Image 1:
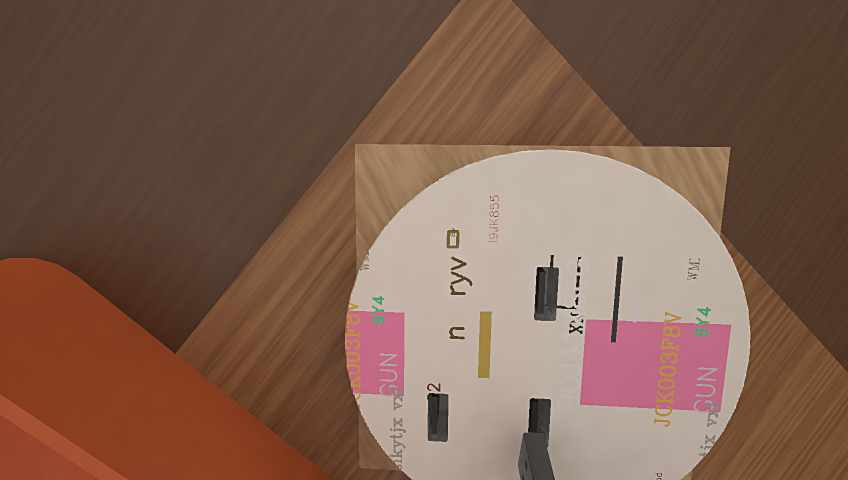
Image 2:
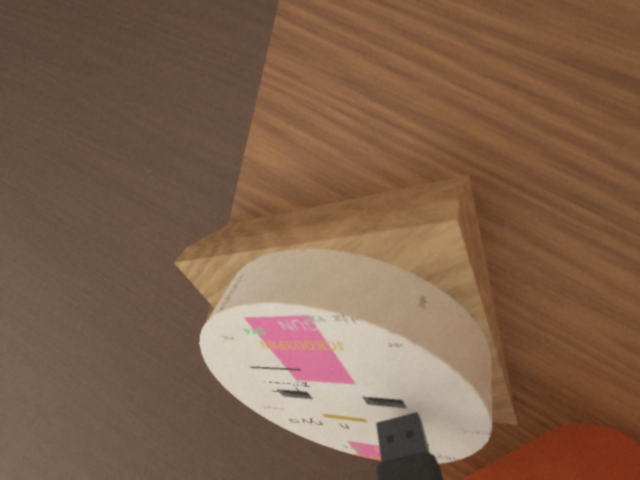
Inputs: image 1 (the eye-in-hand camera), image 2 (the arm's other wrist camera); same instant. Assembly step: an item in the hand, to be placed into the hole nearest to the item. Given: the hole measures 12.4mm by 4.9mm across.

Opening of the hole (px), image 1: [539, 423]
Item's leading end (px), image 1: [530, 448]
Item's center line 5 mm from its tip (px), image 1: [534, 469]
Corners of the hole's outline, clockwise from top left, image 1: [529, 398], [551, 399], [548, 447], [527, 446]
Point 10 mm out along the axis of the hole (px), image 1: [546, 449]
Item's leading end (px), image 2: [398, 421]
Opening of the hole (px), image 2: [384, 402]
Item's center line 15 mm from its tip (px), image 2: [409, 478]
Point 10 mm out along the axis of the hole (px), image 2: [377, 438]
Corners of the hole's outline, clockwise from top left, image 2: [361, 396], [402, 399], [407, 408], [367, 404]
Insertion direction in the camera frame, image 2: [0.30, -0.66, 0.69]
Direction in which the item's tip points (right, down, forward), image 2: [0.00, -0.51, 0.86]
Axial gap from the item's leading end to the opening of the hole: 4 mm
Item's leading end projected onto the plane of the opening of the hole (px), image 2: [400, 408]
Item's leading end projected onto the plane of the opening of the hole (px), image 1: [527, 438]

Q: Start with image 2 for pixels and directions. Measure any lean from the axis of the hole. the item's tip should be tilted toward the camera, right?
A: yes

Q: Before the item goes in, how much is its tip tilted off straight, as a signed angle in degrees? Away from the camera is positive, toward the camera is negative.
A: +12.8°

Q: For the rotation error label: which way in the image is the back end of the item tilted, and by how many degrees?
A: Right, 17.8°

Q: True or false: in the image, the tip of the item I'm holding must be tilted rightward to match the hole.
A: True

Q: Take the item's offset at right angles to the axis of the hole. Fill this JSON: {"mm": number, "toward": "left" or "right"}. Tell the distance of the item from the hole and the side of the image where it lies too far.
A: {"mm": 5, "toward": "right"}

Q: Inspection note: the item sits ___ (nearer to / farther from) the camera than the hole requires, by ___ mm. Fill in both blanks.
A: Farther from, 1 mm

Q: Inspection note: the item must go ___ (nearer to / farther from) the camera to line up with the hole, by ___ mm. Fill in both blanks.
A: Nearer to, 1 mm

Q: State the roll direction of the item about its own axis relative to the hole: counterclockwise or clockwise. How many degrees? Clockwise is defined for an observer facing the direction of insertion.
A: Clockwise, 0.2 deg
